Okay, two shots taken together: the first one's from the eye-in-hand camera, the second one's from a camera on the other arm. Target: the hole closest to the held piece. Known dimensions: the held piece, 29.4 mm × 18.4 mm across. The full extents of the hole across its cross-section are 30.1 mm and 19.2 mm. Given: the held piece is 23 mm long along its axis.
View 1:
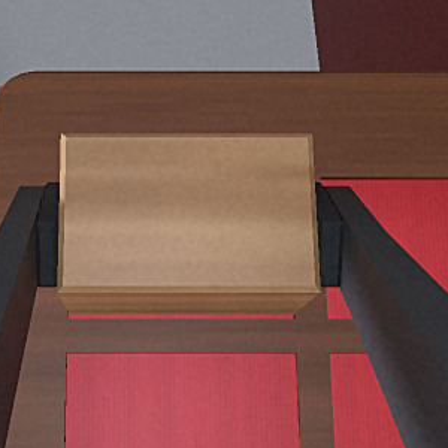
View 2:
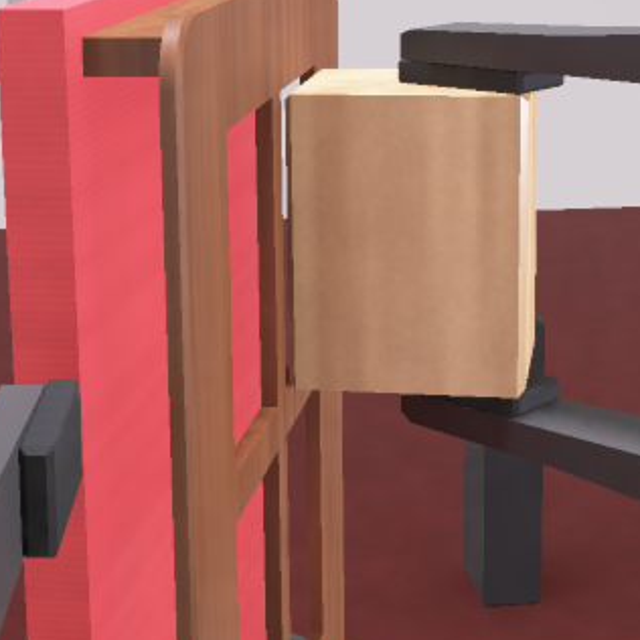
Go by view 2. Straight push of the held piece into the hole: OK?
Yes. It's lined up and straight, so push it straight in.
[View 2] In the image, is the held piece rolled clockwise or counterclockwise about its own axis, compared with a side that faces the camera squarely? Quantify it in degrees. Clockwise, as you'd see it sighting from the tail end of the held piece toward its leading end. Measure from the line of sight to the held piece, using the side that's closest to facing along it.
counterclockwise, 13°
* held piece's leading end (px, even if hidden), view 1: (180, 245)
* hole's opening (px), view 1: (180, 246)
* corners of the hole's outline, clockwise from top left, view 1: (69, 177), (288, 177), (295, 319), (67, 319)
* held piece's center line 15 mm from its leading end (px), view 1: (185, 223)
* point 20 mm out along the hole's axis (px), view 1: (186, 216)
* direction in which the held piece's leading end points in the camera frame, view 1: [0.00, 0.31, 0.95]
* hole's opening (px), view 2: (301, 224)
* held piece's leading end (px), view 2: (303, 223)
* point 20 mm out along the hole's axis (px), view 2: (497, 228)
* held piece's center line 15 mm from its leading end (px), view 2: (449, 227)
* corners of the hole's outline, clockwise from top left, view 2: (280, 90), (315, 64), (319, 340), (286, 393)
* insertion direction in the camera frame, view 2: [-0.98, -0.02, 0.18]
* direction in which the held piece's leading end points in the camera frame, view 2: [-0.98, -0.02, 0.18]
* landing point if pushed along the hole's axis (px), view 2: (301, 223)
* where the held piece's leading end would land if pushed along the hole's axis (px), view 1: (180, 245)
